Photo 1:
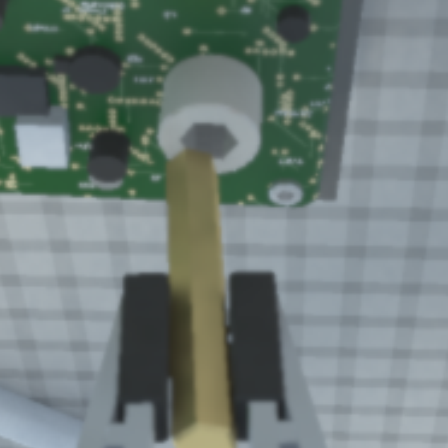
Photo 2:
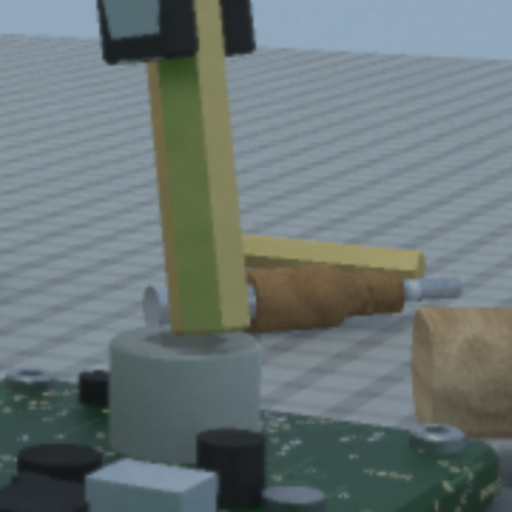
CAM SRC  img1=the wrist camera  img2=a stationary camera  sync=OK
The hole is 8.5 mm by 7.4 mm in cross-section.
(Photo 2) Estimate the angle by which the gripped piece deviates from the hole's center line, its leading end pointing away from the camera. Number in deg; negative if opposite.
-9
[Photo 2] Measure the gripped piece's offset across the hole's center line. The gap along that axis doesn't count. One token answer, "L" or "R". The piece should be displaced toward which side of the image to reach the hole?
L
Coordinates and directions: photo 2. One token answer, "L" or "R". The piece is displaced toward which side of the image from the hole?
R
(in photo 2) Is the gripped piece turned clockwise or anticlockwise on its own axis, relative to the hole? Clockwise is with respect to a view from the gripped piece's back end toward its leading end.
clockwise
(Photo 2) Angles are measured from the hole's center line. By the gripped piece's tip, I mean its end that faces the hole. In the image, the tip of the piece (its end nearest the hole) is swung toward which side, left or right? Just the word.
right
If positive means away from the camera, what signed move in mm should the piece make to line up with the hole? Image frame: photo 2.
+4 mm
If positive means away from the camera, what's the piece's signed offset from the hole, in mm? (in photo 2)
-4 mm
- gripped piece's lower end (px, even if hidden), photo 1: [191, 166]
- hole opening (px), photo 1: [208, 141]
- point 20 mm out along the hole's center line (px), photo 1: [200, 253]
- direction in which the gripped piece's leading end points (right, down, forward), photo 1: [-0.04, -0.60, 0.80]
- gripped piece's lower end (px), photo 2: [211, 332]
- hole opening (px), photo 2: [185, 339]
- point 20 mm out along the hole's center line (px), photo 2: [187, 131]
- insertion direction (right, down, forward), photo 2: [0.00, 1.00, 0.08]
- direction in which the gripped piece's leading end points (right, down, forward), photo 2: [0.09, 0.99, -0.09]
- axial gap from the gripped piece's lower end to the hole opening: 0.002 m
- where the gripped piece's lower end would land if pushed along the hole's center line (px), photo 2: [210, 348]
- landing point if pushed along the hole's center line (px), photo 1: [192, 158]
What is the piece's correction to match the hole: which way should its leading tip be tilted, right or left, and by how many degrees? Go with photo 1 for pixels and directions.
Right, 5 degrees
